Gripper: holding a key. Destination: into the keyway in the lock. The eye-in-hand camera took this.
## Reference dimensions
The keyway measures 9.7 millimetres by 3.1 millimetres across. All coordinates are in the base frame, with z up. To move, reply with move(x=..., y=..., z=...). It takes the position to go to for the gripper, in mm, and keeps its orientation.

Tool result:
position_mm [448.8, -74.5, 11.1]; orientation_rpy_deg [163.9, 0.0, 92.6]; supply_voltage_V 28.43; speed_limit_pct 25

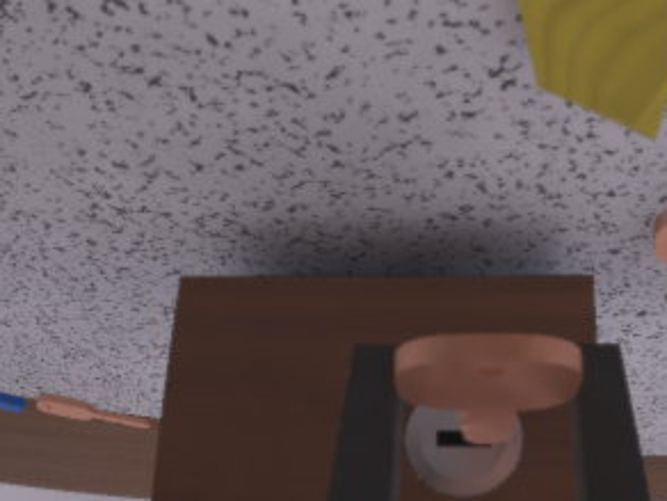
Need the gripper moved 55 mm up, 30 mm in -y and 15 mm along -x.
move(x=433.8, y=-104.5, z=66.1)
